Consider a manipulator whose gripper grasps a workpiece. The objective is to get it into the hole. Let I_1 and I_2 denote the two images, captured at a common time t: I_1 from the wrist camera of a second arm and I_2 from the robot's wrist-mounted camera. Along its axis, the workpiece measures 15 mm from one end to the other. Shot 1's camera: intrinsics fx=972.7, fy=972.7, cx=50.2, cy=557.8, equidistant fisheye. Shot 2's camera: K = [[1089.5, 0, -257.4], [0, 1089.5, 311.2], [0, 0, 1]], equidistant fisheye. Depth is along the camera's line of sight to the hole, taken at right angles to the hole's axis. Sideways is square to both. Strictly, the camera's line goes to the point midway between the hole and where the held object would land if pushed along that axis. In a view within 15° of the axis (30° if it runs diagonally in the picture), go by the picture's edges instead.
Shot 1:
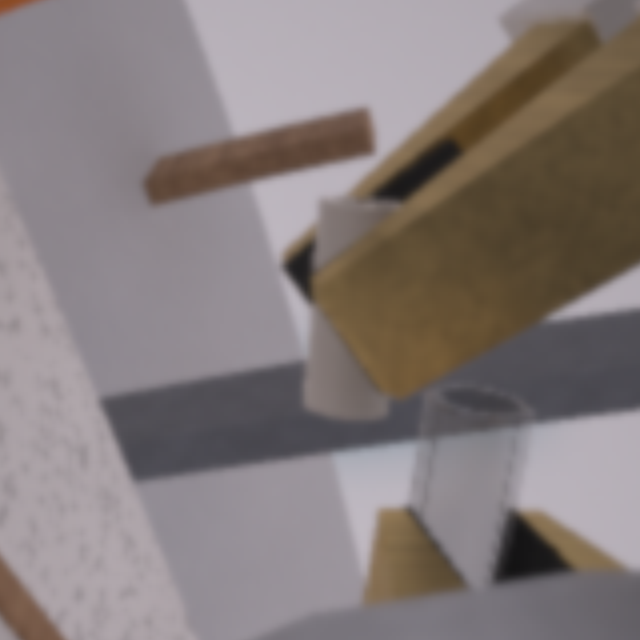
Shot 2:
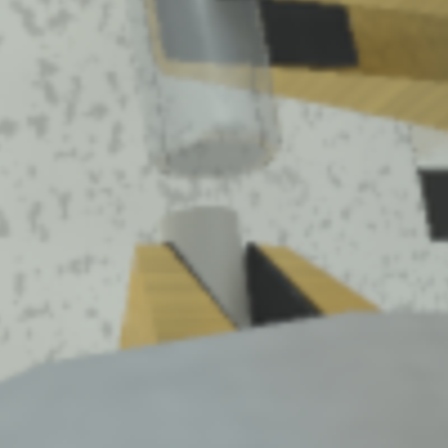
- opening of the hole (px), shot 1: (480, 400)
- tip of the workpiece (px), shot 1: (345, 406)
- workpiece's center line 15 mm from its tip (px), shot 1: (363, 204)
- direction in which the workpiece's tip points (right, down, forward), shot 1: [0.00, 0.89, 0.45]
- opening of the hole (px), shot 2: (216, 158)
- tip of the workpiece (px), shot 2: (198, 218)
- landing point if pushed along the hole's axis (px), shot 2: (198, 216)
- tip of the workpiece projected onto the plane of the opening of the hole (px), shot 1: (345, 408)
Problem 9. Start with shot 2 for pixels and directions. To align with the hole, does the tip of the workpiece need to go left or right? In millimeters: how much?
right, 1.8 mm
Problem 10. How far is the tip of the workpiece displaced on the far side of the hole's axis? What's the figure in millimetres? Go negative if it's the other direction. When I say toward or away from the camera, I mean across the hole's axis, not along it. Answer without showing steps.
13.1
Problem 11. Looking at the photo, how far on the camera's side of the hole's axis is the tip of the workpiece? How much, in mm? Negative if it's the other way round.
-13.1
